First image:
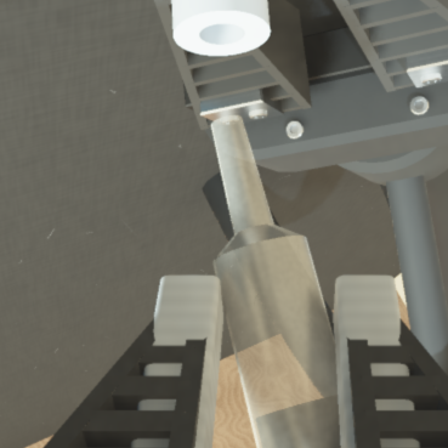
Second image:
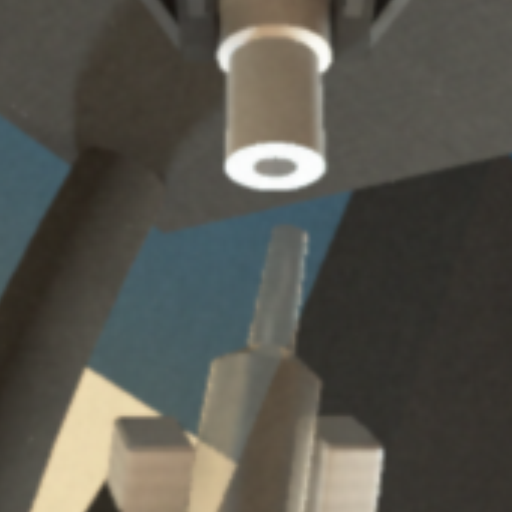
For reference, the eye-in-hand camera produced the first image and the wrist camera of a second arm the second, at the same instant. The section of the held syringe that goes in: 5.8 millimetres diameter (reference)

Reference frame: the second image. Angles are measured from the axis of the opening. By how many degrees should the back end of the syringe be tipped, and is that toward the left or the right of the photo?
9°, toward the right.
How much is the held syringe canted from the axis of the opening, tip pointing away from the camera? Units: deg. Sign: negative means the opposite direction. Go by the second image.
4
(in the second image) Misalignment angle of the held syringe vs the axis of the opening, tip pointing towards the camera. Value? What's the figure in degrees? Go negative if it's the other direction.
-4
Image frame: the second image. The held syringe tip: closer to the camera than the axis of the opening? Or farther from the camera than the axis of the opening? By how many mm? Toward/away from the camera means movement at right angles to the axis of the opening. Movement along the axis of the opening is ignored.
closer, 4 mm
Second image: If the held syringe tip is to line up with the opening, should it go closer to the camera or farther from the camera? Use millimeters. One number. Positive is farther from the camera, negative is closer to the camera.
4
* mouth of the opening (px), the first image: (222, 34)
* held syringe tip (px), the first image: (226, 121)
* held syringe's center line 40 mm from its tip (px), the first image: (296, 394)
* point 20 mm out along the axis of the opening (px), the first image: (230, 164)
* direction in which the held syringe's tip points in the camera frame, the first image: [-0.26, -0.93, 0.26]
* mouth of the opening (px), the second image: (275, 167)
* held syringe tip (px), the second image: (290, 233)
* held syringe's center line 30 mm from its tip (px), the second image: (252, 457)
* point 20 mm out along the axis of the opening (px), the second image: (275, 300)
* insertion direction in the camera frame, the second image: [0.00, -0.84, 0.54]
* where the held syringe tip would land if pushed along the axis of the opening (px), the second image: (288, 154)
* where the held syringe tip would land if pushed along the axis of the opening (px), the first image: (221, 47)
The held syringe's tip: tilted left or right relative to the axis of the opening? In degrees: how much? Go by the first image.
left, 10 deg
